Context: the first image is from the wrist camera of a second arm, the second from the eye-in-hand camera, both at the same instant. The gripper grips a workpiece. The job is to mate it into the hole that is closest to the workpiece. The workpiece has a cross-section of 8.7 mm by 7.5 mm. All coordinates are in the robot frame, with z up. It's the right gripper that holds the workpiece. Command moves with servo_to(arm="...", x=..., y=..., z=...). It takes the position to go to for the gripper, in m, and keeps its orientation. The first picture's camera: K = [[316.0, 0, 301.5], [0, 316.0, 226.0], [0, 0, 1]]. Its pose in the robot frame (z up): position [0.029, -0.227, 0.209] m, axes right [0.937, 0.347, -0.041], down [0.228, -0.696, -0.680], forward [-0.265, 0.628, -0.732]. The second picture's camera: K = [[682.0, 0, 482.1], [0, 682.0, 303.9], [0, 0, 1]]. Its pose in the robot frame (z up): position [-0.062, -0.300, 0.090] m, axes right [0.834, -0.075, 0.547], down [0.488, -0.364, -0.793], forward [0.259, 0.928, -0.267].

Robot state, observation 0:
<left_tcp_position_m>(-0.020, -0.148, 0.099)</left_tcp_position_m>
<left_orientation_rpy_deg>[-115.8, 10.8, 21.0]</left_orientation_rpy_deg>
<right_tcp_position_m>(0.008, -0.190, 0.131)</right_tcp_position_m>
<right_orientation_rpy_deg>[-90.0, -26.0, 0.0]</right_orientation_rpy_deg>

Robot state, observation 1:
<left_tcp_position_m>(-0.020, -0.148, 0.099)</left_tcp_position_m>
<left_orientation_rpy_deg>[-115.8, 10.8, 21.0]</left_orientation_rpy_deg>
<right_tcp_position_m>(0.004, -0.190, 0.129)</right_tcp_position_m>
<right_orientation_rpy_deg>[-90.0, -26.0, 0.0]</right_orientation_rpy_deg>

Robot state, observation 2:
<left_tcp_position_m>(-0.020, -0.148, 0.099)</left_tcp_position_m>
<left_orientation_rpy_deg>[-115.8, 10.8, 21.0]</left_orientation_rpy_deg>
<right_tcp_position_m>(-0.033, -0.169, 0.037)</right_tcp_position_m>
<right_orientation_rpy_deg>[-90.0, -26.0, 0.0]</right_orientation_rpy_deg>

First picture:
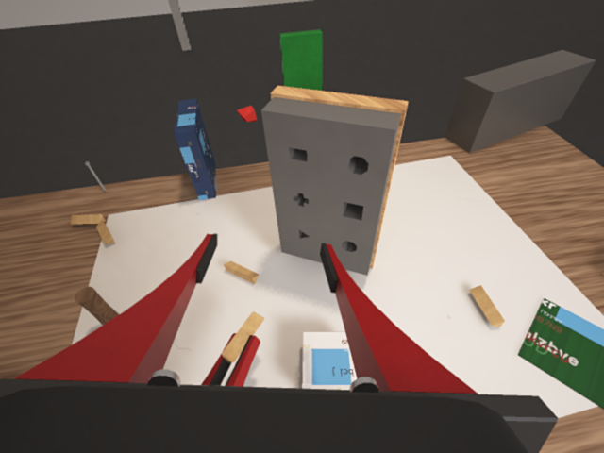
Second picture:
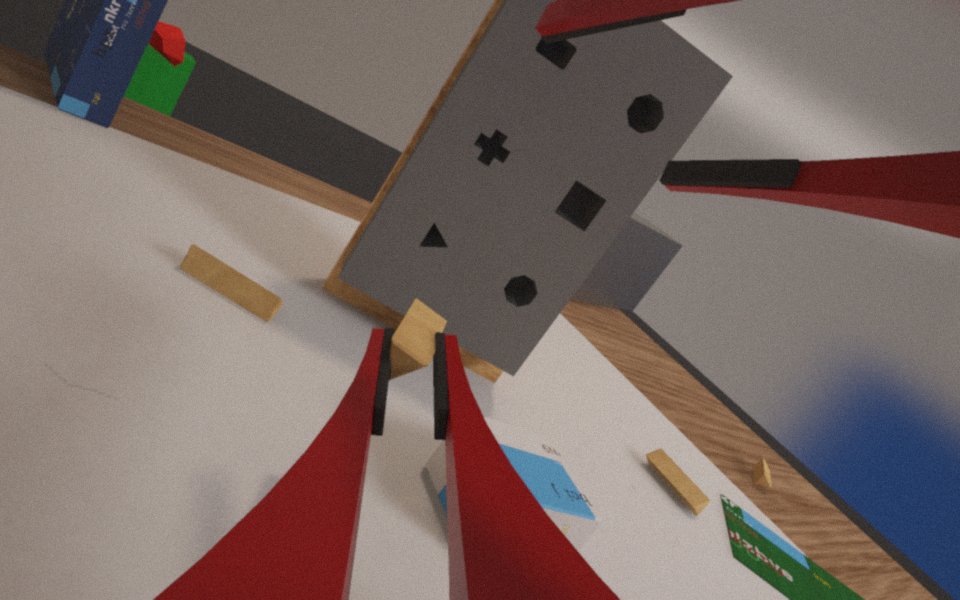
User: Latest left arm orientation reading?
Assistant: [-115.8, 10.8, 21.0]

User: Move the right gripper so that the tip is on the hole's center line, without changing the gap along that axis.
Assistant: servo_to(arm="right", x=-0.031, y=-0.169, z=0.038)
